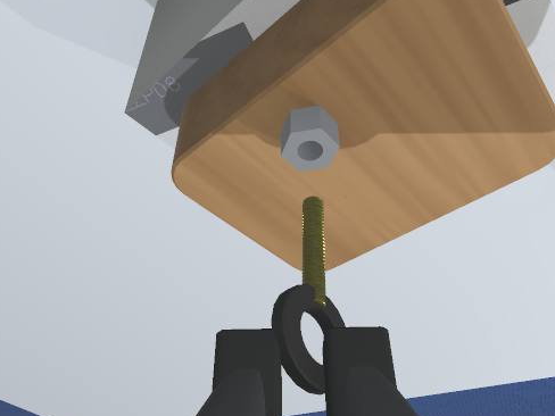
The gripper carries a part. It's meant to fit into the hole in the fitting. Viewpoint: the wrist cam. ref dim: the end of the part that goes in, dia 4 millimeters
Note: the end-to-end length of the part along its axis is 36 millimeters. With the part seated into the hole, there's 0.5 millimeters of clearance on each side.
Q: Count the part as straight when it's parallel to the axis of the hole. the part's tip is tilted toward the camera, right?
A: yes
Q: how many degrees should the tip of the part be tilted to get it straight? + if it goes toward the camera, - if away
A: -2°
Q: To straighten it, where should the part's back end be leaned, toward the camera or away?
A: It should be leaned toward the camera.
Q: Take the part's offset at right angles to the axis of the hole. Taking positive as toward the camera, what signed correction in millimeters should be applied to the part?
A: +3 mm
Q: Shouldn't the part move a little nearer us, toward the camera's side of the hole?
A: Yes
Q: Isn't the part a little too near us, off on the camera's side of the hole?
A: No
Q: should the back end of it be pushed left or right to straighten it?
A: right
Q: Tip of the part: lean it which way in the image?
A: Left
